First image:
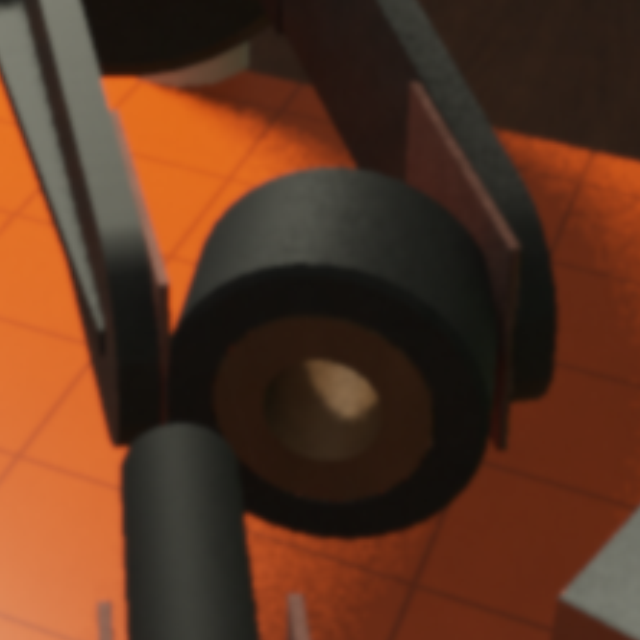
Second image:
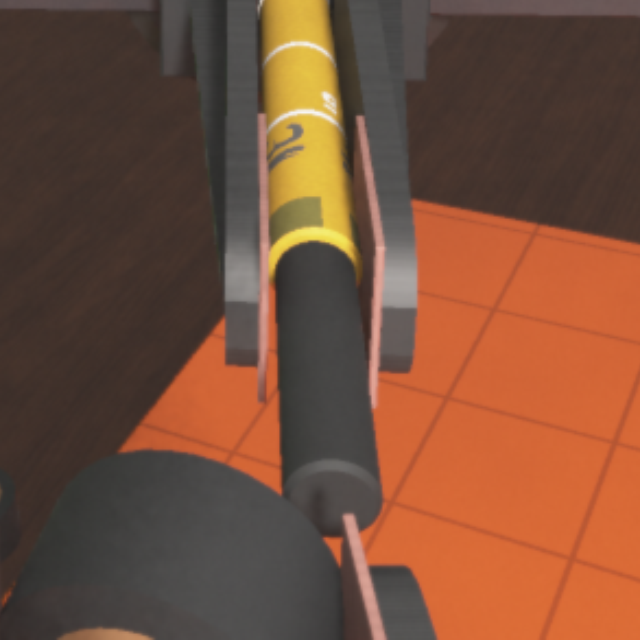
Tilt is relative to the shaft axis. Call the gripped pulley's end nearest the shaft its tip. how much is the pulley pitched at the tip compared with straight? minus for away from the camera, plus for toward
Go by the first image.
+3°
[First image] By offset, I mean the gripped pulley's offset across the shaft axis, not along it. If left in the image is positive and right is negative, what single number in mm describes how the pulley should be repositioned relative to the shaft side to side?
+12.7 mm
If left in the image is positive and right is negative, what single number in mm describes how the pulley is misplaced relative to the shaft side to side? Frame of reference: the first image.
-12.7 mm
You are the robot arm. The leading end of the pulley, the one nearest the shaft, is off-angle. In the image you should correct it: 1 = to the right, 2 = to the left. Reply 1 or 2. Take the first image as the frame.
1
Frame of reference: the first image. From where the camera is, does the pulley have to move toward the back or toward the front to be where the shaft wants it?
front
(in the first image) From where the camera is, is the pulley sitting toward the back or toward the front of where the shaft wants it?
back
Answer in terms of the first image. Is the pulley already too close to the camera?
No
